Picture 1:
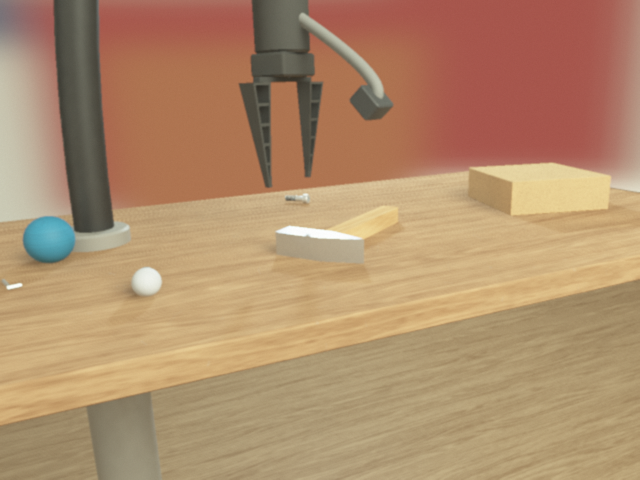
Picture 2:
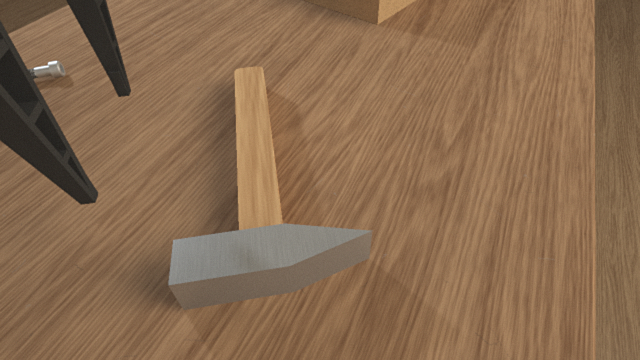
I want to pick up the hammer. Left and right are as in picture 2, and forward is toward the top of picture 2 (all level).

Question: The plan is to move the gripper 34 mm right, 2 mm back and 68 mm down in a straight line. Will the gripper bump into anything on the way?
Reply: Yes
